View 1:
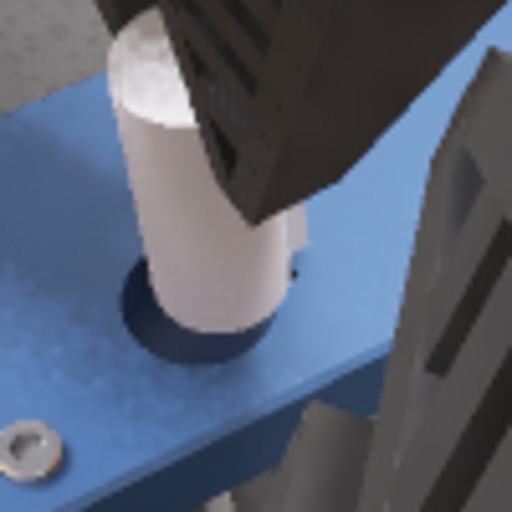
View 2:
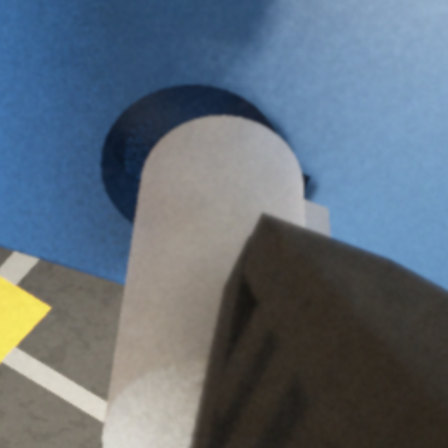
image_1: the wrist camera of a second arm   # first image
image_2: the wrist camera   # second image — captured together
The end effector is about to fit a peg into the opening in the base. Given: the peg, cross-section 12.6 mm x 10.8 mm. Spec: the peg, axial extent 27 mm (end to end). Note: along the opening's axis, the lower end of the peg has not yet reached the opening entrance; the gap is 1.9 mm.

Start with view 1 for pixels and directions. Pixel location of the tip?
(221, 274)

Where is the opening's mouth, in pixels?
(199, 299)

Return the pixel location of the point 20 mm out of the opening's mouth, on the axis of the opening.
(191, 143)

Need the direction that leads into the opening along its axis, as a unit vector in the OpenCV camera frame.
[-0.01, 0.59, 0.81]

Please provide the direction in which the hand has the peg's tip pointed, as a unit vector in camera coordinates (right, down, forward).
[0.06, 0.57, 0.82]

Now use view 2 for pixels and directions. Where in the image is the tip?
(221, 189)

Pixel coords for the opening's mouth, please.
(191, 166)

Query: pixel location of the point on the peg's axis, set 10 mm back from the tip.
(217, 269)

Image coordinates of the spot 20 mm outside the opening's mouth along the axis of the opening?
(198, 348)

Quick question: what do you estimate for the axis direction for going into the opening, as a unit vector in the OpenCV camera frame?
[0.01, -0.59, 0.80]

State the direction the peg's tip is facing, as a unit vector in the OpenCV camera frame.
[0.07, -0.56, 0.82]

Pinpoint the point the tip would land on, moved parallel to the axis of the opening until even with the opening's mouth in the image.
(220, 174)

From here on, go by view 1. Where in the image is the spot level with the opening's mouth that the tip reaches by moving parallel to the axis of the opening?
(221, 287)

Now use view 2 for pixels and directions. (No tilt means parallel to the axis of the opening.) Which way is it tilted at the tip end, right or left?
right

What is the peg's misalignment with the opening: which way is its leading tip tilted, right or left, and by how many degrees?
Right, 3 degrees

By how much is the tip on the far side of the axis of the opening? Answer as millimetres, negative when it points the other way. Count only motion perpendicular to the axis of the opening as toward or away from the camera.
+0.8

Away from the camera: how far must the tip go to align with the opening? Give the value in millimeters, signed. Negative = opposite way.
-0.8

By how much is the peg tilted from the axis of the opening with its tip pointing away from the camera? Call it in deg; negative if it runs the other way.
+2

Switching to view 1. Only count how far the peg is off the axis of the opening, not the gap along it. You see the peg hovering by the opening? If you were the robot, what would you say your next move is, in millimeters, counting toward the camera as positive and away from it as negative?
+1.0 mm

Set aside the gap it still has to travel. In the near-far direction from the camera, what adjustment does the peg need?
Move it nearer the camera.

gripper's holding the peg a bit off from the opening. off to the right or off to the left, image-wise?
to the right
